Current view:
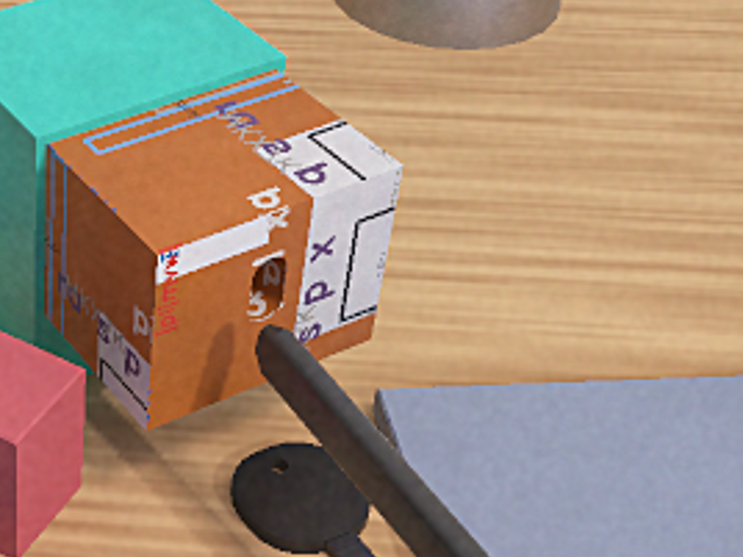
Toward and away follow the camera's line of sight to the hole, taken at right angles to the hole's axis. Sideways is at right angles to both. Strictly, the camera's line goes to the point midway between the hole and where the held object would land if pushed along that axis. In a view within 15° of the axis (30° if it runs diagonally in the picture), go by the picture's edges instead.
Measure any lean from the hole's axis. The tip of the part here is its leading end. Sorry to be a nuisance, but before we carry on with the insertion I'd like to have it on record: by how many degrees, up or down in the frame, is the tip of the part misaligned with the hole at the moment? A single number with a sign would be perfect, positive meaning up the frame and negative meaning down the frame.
+4.7°
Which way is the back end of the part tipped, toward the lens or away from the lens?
Away from the lens
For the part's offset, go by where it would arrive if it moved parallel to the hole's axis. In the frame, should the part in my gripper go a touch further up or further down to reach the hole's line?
up
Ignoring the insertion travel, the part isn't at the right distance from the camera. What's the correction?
Move it farther from the camera.
